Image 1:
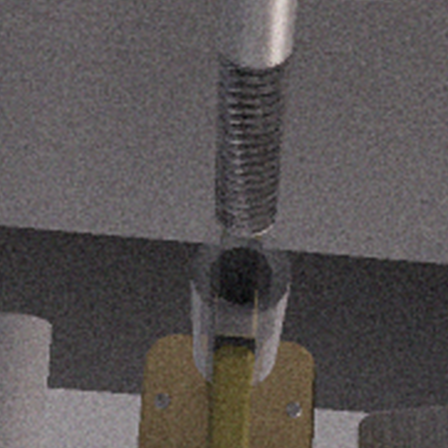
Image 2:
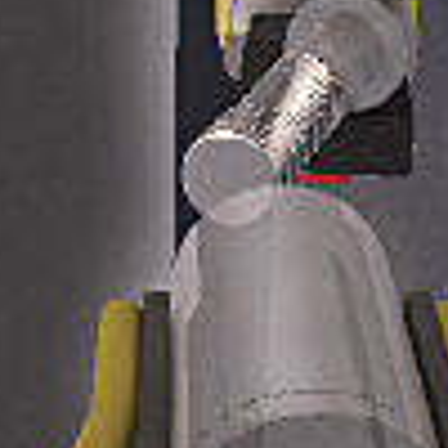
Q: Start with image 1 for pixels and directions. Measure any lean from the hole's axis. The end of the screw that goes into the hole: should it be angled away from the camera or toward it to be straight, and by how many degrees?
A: Away from the camera, 19°

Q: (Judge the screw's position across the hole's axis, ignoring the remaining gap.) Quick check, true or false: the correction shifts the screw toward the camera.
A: False

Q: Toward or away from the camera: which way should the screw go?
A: Away from the camera
